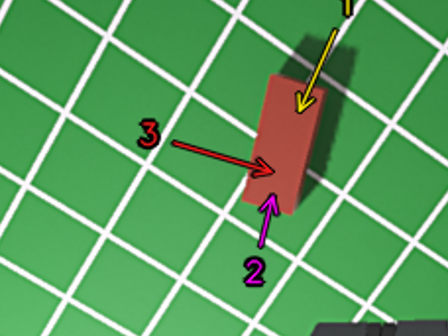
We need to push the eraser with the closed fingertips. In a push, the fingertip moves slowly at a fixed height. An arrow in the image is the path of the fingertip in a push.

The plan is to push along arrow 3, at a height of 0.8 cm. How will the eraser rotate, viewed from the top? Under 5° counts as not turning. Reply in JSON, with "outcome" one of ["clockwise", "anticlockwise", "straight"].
{"outcome": "anticlockwise"}
